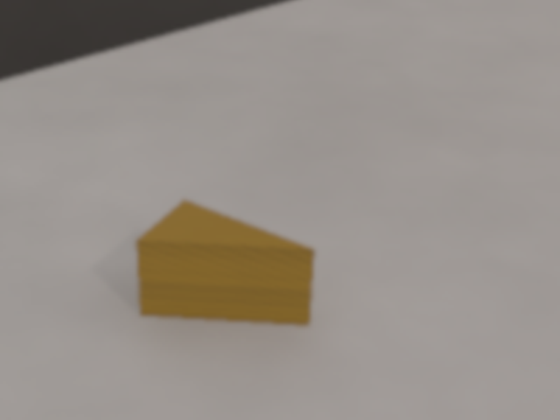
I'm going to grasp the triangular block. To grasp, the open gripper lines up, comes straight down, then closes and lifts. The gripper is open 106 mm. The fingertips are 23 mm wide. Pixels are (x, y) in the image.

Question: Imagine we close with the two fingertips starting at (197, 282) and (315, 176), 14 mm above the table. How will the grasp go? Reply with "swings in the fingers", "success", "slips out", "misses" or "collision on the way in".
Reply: collision on the way in
